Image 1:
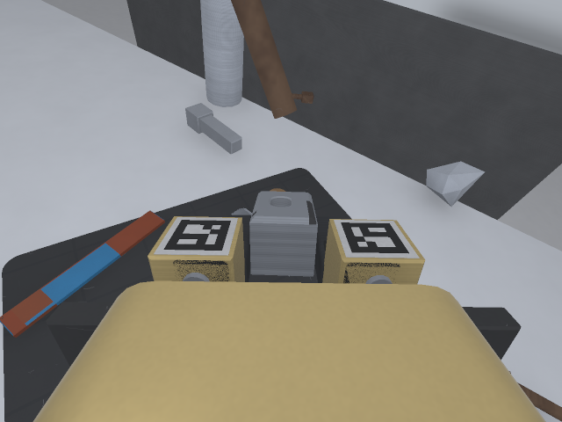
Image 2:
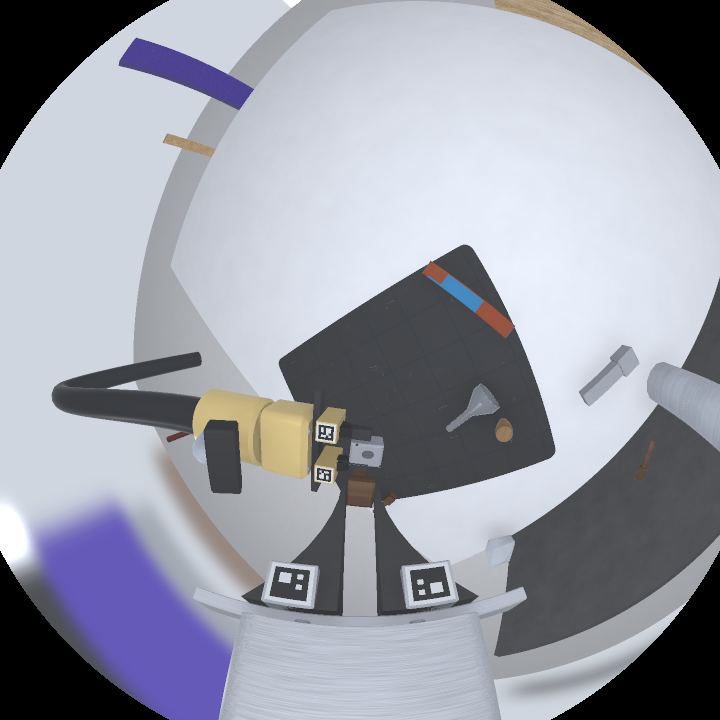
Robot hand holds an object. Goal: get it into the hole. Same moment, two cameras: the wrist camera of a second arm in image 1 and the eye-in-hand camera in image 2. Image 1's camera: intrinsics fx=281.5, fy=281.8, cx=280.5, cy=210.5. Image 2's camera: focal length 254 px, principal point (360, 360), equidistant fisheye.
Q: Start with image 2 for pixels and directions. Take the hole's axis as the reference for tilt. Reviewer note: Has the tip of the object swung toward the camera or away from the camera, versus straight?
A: The tip has swung 22° away from the camera.
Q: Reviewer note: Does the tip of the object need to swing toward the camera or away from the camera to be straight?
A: The tip needs to swing 22° toward the camera.
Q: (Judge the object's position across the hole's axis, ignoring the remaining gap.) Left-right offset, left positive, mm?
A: 6.0 mm
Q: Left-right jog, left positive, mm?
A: -6.0 mm
